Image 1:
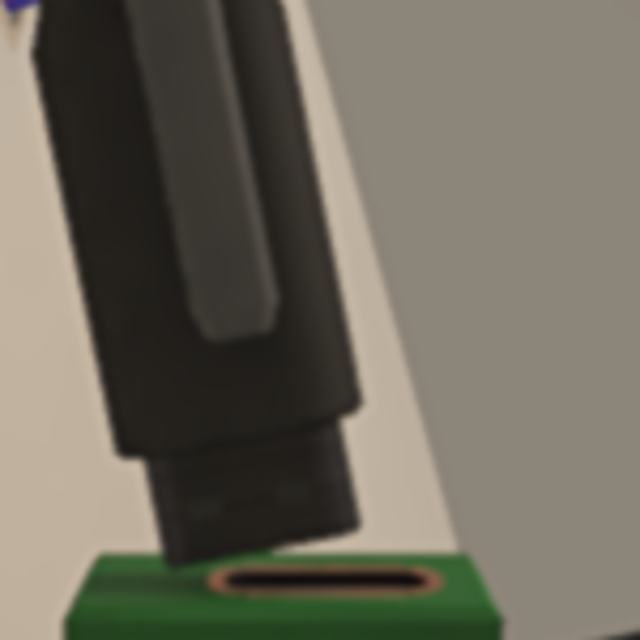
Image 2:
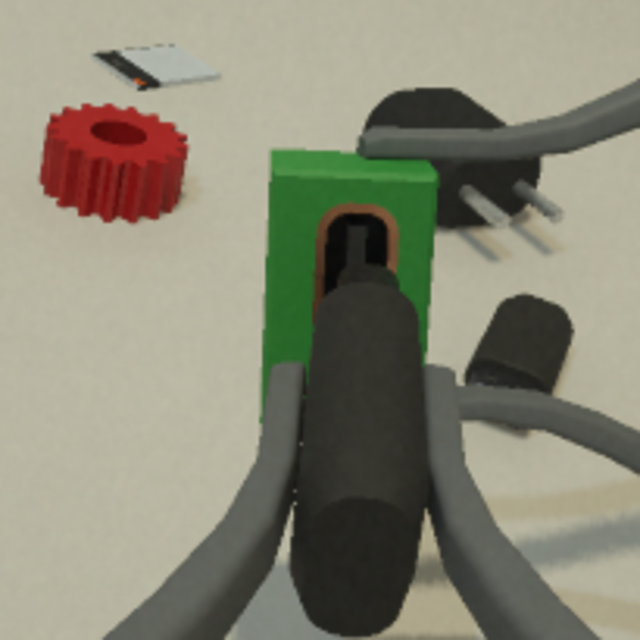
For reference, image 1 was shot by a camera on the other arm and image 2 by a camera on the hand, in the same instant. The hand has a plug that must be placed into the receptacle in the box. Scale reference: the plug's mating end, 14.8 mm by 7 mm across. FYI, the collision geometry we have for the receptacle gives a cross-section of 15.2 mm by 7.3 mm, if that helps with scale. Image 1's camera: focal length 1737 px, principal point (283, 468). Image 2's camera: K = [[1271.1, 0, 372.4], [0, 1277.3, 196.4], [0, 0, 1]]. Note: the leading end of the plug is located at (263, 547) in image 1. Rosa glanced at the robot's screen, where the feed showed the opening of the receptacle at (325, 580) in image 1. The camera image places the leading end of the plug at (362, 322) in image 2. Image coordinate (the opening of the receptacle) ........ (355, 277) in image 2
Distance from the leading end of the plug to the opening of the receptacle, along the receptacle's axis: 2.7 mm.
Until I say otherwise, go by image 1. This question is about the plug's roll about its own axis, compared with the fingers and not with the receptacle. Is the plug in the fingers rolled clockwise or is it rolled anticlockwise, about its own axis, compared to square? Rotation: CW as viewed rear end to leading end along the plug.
clockwise
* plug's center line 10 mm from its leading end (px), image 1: (236, 414)
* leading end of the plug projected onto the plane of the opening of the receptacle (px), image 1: (263, 583)

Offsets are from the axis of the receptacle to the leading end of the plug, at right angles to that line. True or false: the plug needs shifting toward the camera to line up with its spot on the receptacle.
False

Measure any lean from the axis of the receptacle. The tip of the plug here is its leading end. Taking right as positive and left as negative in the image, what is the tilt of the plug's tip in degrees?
11°

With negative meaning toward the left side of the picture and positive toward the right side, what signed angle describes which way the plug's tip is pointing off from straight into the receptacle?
+11°
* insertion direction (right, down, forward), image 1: [0.00, 0.99, 0.16]
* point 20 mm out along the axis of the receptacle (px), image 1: (326, 311)

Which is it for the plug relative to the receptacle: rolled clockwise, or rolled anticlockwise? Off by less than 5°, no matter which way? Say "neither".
neither
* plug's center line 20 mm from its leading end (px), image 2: (360, 414)
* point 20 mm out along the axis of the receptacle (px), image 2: (368, 325)
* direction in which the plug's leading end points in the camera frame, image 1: [0.20, 0.98, 0.09]
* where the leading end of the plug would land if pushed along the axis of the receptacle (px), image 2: (361, 315)

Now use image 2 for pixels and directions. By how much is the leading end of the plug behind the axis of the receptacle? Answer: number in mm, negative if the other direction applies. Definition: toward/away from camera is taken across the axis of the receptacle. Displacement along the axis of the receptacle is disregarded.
4.6

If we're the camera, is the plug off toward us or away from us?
away from us
